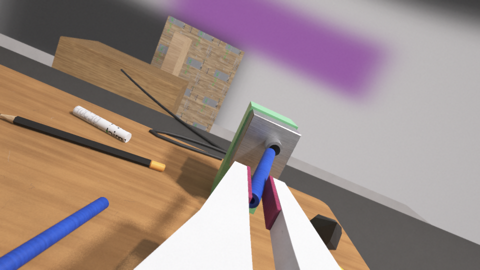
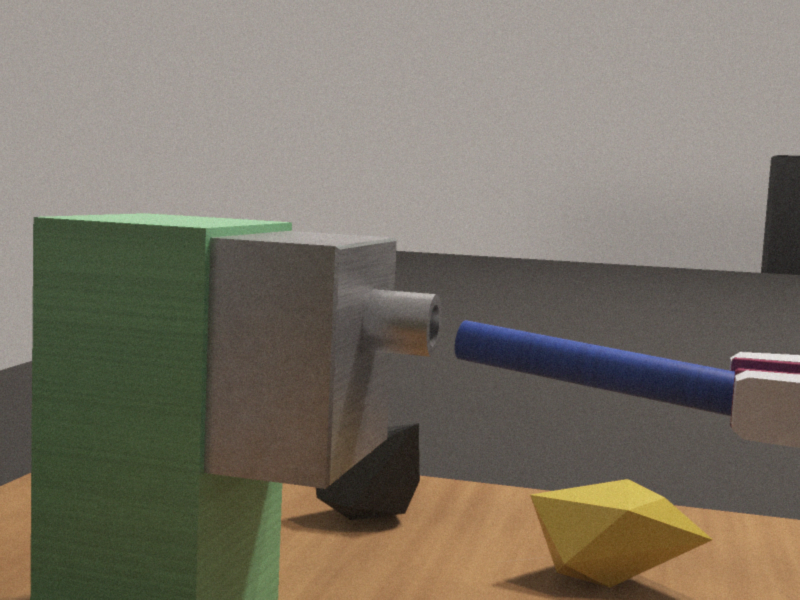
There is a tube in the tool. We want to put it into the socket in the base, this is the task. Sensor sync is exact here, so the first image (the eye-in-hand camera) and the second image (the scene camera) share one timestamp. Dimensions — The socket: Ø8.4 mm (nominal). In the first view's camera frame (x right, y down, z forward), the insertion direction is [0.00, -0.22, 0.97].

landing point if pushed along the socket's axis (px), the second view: [429, 336]
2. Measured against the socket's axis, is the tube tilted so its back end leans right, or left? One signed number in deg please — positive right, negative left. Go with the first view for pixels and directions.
-11
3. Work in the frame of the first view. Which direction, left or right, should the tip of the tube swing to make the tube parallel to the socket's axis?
left
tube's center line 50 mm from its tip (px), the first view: [258, 181]
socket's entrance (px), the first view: [274, 150]
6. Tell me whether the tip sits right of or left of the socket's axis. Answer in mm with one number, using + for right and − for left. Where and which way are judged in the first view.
-4
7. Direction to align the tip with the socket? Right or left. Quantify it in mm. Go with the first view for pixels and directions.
right, 4 mm
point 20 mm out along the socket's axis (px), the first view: [277, 159]
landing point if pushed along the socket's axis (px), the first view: [268, 150]
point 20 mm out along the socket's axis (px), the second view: [533, 334]
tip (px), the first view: [269, 153]
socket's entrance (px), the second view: [434, 325]
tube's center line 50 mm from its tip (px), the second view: [723, 392]
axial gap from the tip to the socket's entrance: 7 mm
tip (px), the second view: [462, 339]
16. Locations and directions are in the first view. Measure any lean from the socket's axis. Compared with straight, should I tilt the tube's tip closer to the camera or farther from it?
Closer to the camera.
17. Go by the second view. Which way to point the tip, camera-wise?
Toward the camera.
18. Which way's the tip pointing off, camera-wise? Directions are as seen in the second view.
Away from the camera.
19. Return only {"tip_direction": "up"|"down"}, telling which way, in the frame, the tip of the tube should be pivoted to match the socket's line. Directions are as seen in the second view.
{"tip_direction": "down"}
